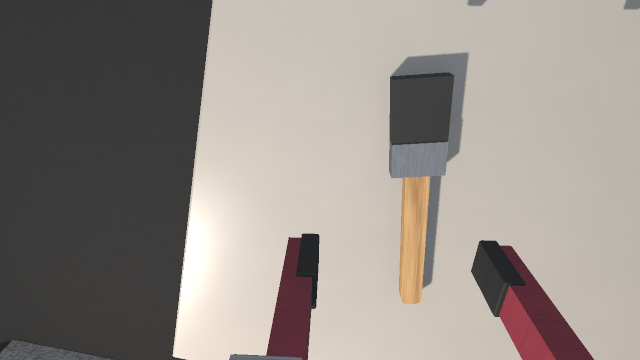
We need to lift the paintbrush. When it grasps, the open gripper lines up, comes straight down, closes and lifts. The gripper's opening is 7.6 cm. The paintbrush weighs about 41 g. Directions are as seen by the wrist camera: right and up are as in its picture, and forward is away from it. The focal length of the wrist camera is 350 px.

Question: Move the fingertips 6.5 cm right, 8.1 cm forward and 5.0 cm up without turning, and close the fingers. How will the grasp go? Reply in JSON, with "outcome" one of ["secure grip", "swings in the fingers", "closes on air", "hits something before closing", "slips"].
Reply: {"outcome": "hits something before closing"}
